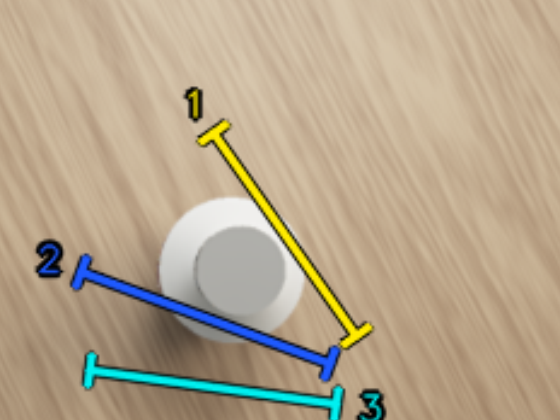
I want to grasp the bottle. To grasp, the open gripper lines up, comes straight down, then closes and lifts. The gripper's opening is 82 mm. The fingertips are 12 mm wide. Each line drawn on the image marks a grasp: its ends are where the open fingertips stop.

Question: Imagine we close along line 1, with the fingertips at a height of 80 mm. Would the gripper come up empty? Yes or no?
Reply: Yes
